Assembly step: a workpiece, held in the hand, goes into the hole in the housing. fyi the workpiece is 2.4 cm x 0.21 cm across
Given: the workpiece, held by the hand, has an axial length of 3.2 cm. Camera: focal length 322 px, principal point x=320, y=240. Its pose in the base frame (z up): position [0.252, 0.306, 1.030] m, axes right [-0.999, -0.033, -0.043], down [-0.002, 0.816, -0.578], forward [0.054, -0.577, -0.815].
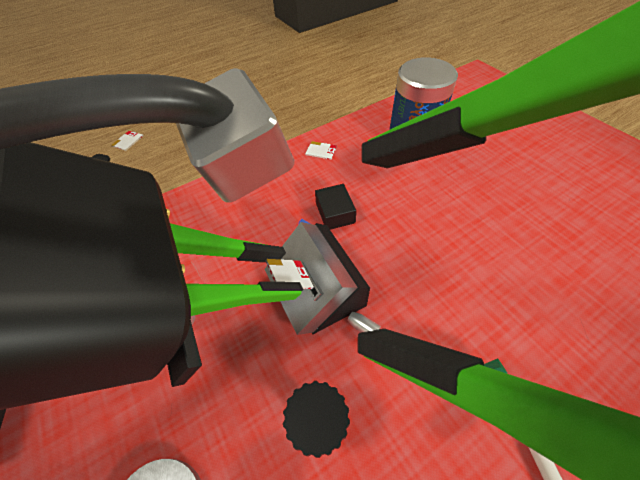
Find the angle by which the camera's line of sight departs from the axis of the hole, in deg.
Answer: 44.1

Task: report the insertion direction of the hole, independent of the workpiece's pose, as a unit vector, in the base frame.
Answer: [-0.63, -0.36, -0.69]

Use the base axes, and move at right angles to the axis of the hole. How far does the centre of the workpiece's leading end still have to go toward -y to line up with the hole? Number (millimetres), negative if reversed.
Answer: -3.9

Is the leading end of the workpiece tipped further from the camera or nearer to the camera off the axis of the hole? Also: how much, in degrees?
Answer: 1.0 deg nearer

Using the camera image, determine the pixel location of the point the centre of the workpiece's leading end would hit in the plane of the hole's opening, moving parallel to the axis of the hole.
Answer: x=308, y=274

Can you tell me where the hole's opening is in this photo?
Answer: x=308, y=280

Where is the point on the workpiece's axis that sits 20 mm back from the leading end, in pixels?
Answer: x=285, y=274

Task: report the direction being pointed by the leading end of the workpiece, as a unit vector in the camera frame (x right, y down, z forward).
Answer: [0.68, 0.09, 0.73]

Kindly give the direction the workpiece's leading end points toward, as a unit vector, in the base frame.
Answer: [-0.64, -0.37, -0.67]

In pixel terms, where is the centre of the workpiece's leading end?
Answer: x=306, y=274

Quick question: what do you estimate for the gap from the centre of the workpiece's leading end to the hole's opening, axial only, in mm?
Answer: 2.7

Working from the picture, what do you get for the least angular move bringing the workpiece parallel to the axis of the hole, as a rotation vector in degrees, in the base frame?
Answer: [1, -1, 0]

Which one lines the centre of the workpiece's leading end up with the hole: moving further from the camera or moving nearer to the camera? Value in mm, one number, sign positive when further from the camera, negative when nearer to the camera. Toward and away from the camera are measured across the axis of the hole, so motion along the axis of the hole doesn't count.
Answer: 0.7

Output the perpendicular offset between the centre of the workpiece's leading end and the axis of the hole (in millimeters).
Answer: 4.7
